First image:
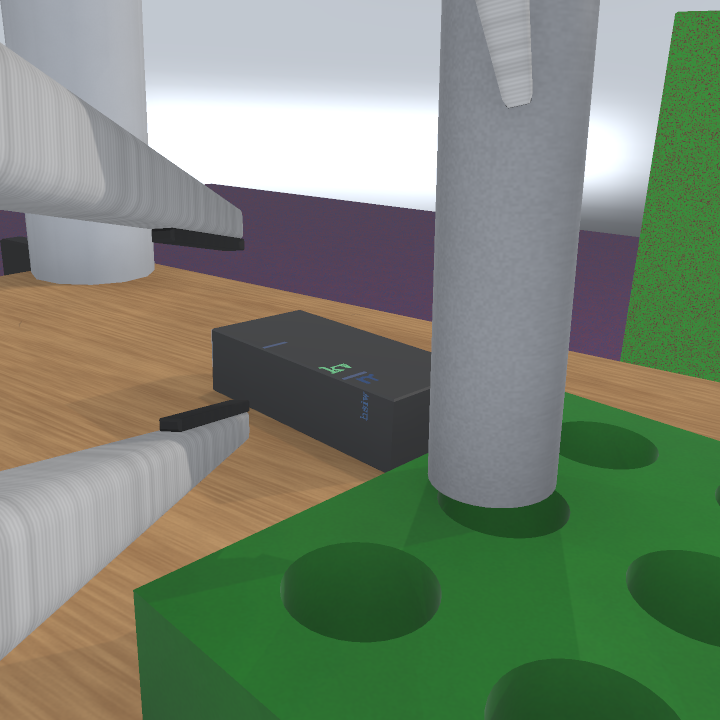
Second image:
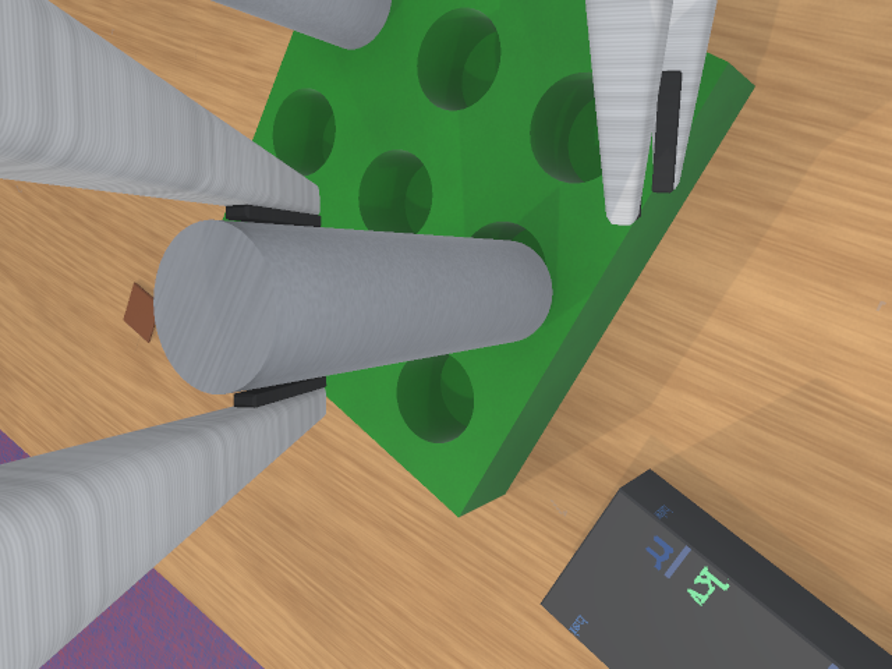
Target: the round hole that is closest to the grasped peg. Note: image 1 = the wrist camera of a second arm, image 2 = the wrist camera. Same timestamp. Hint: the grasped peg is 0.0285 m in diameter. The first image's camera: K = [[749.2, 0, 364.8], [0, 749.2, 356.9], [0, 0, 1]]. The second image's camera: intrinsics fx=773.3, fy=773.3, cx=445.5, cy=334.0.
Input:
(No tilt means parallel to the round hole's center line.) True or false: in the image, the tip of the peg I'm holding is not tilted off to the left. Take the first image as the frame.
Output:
True
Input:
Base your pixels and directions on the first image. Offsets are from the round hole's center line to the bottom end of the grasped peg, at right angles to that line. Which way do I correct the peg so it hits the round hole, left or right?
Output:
right
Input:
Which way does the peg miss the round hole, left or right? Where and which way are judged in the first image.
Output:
left
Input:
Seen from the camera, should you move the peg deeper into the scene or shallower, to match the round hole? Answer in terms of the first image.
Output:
Shallower
